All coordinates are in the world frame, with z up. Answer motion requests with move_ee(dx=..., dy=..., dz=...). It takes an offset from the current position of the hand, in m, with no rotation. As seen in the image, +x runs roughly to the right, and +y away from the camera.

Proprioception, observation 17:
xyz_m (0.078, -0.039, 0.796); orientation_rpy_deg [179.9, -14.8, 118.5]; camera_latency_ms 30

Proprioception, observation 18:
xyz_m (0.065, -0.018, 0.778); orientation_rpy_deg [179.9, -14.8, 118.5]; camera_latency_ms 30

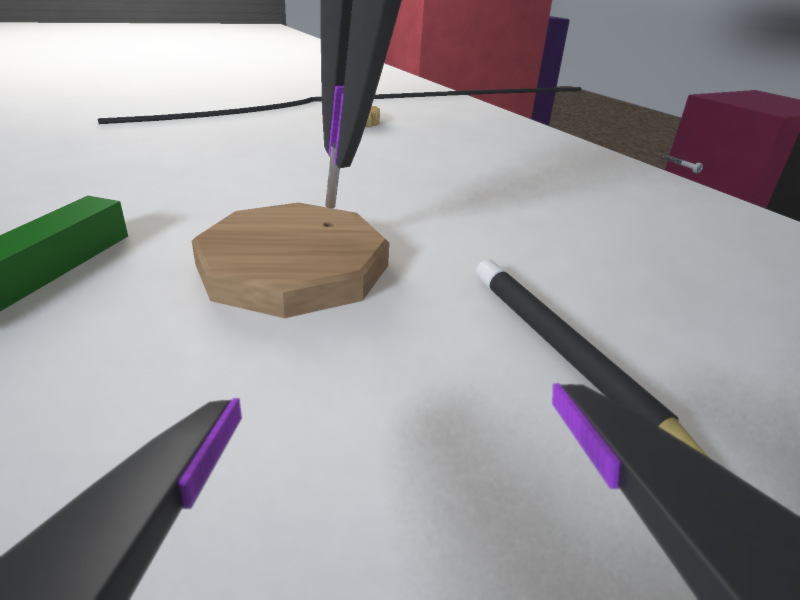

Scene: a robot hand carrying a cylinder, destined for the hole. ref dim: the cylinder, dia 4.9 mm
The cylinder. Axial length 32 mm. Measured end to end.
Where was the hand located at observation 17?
(0.078, -0.039, 0.796)
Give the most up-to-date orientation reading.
[179.9, -14.8, 118.5]
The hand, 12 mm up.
move_ee(dx=0.000, dy=0.000, dz=0.012)
